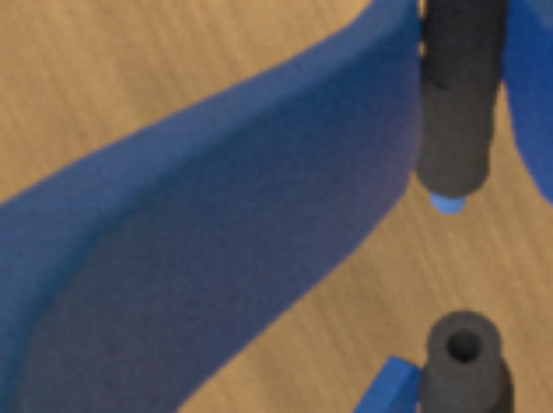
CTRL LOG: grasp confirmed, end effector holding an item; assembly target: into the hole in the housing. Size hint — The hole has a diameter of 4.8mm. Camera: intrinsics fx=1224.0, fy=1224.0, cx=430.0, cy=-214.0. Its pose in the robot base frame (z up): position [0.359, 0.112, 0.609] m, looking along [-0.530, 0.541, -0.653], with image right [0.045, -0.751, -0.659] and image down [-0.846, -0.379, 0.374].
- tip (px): (448, 197)
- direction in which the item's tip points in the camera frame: [-0.03, 0.72, 0.69]
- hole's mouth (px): (464, 346)
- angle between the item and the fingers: 55°
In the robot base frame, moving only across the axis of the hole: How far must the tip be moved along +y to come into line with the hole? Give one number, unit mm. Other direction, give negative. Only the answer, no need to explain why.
-2.3
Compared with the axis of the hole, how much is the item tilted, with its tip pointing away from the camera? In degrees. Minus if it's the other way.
6
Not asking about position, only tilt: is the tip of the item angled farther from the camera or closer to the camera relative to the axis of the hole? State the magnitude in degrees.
6° farther
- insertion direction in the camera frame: [0.04, 0.79, 0.61]
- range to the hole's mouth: 17.9 cm
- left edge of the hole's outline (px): (446, 346)
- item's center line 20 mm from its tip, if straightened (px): (443, 89)
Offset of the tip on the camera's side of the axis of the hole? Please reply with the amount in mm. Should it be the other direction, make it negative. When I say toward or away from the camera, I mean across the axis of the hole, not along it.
-2.2
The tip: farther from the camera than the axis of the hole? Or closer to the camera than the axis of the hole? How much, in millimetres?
2.2 mm farther
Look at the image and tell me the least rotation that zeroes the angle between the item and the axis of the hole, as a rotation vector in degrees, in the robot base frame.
[-1, 2, 7]
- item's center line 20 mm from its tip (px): (456, 106)
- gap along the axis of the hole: 30.5 mm
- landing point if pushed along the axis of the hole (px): (455, 330)
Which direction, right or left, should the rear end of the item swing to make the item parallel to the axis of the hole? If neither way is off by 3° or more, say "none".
left
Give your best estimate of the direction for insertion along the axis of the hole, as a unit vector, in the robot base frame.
[-0.99, 0.00, -0.12]
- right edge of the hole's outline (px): (482, 345)
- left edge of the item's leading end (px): (430, 197)
